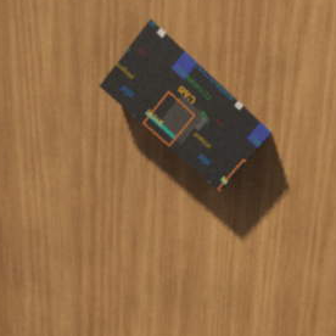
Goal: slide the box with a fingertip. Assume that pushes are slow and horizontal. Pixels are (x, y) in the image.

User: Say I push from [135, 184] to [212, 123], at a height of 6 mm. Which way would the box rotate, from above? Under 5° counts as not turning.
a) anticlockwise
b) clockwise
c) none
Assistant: a
